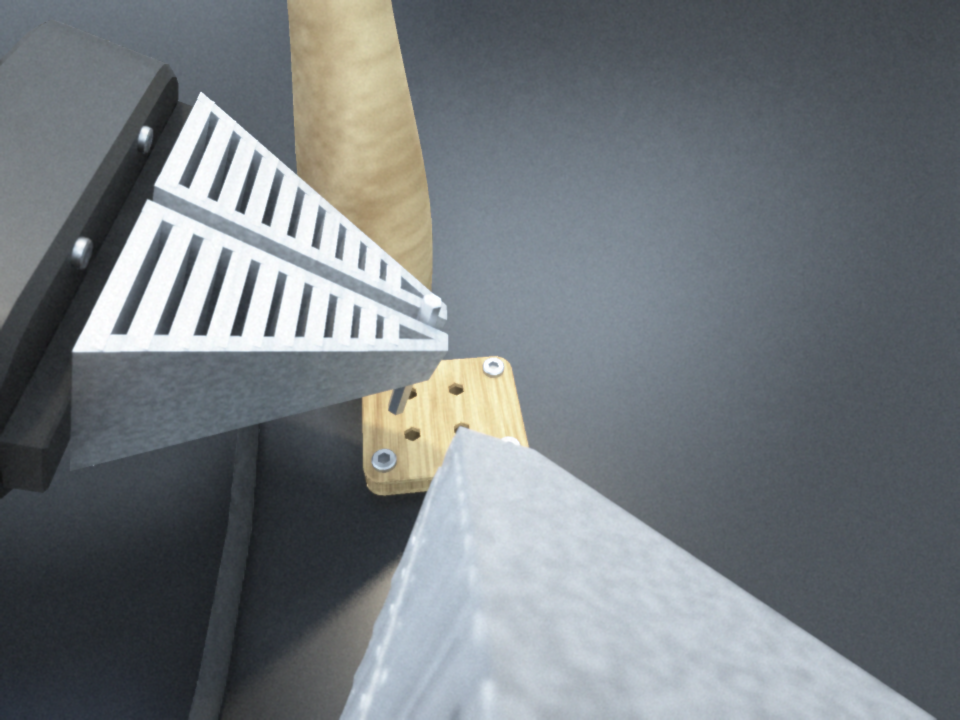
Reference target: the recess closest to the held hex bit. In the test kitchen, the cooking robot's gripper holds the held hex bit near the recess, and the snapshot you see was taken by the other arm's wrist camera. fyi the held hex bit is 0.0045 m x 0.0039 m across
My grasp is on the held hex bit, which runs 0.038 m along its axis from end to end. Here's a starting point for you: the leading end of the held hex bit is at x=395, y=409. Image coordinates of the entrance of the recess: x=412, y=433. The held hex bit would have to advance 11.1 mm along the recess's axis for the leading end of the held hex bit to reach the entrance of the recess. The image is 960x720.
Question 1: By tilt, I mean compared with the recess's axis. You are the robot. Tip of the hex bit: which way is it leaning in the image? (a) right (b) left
b
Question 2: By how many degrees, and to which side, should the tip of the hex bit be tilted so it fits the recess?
16.4° to the right
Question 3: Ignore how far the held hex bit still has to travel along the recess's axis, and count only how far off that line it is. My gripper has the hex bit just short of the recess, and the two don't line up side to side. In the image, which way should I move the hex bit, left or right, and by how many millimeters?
Right, 4 mm
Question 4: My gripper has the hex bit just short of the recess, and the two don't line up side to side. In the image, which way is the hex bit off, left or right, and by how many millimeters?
Left, 4 mm
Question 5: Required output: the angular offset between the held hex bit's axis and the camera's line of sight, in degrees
39.9
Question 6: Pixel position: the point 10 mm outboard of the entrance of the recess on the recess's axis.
x=410, y=410
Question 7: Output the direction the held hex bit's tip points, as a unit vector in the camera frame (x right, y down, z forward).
[-0.30, 0.66, 0.68]
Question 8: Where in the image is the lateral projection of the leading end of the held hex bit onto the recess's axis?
x=409, y=408
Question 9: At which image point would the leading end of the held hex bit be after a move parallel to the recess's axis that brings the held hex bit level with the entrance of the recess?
x=398, y=434
